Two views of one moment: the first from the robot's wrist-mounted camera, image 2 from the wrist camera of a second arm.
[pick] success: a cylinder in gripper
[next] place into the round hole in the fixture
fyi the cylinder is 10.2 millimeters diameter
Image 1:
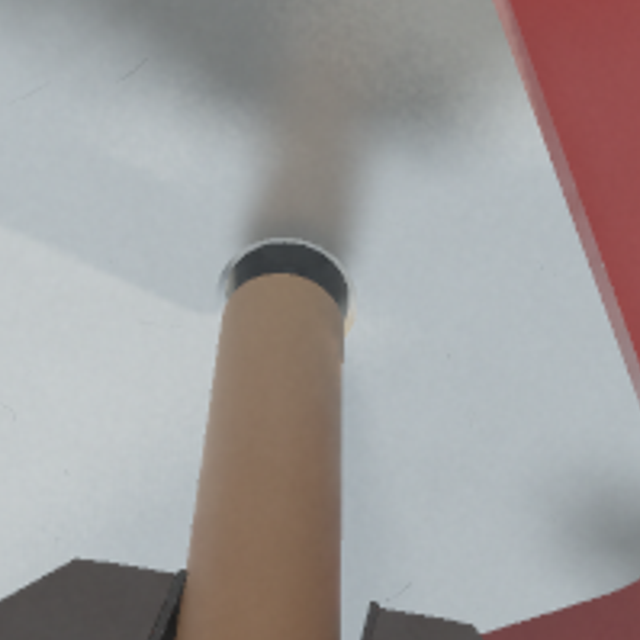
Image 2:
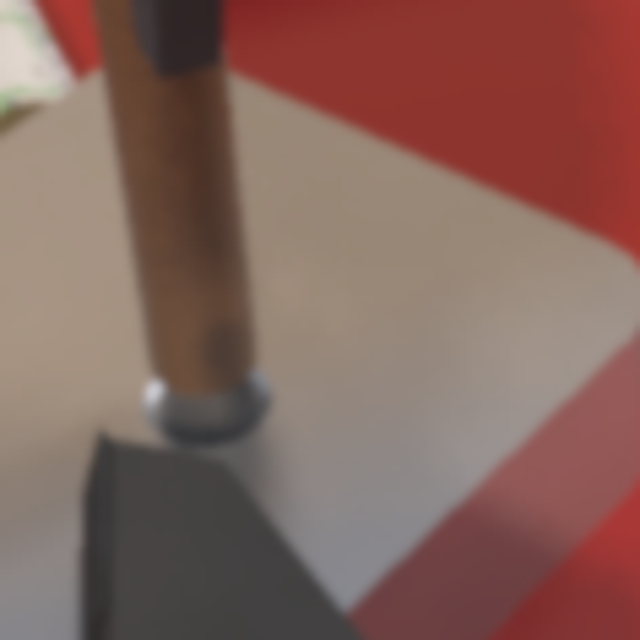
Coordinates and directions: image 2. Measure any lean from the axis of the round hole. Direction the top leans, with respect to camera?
Toward the camera.
